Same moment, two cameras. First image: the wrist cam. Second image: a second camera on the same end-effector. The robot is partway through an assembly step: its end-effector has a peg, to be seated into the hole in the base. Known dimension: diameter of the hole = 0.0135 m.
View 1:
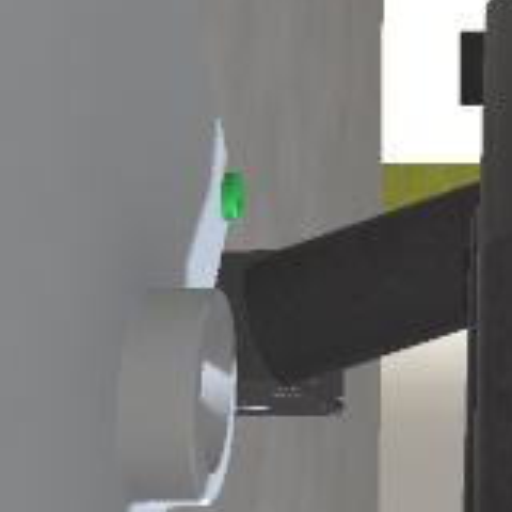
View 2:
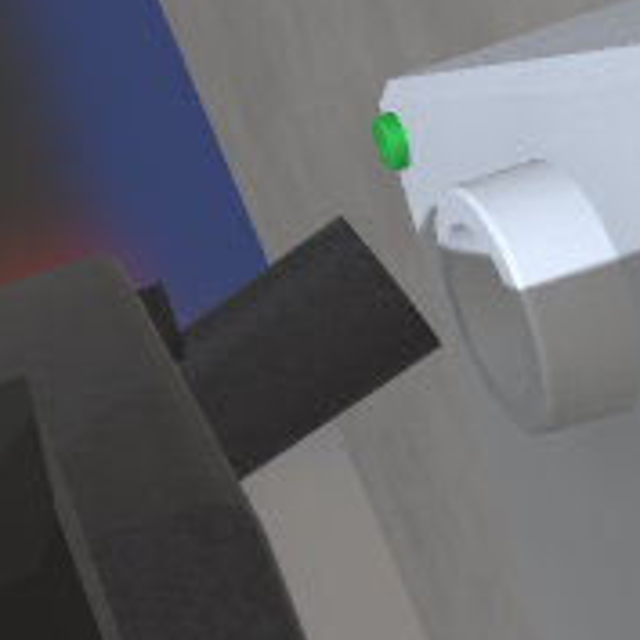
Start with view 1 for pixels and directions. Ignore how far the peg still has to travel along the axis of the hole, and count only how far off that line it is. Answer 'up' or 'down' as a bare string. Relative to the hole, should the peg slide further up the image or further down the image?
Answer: down
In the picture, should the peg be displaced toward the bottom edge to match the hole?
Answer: Yes
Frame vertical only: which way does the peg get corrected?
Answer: Toward the bottom
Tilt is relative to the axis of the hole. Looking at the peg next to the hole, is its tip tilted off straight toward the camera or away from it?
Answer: Its tip is tilted off away from the camera.
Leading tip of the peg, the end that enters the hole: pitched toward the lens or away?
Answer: Away
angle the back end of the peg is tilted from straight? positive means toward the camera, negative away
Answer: +12°
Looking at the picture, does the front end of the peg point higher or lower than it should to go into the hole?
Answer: lower
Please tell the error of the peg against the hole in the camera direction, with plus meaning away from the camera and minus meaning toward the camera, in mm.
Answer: +8.3 mm
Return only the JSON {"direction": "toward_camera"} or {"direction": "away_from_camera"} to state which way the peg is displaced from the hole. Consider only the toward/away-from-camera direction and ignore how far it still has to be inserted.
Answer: {"direction": "away_from_camera"}
